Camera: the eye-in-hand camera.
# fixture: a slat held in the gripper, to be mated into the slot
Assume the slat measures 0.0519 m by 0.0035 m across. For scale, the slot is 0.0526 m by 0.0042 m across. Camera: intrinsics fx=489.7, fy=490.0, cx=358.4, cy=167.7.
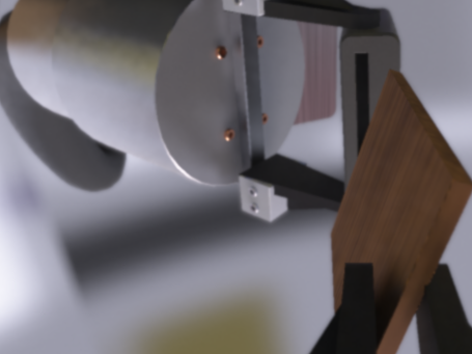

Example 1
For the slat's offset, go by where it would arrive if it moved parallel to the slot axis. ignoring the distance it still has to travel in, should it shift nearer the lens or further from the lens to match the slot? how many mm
further from the lens, 3.4 mm
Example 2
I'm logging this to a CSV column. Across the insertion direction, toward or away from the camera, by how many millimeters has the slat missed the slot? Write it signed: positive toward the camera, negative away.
3.4
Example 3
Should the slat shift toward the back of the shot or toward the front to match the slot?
Toward the back
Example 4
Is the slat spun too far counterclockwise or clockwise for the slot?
Clockwise
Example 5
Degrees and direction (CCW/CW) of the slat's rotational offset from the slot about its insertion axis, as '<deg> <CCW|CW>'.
20 CW
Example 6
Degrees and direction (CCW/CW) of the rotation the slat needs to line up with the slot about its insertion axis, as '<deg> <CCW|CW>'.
20 CCW
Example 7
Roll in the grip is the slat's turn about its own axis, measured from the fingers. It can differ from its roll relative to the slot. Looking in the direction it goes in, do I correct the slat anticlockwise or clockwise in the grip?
anticlockwise
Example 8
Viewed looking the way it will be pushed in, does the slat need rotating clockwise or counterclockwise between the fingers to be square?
counterclockwise
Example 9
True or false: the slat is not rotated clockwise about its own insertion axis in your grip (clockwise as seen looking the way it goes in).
False
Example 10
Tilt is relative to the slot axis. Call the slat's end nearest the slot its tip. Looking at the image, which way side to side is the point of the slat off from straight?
Left
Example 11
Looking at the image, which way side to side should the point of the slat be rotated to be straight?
Right
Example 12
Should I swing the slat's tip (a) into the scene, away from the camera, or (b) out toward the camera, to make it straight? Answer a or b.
b
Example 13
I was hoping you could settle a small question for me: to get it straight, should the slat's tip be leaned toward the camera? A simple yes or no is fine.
Yes
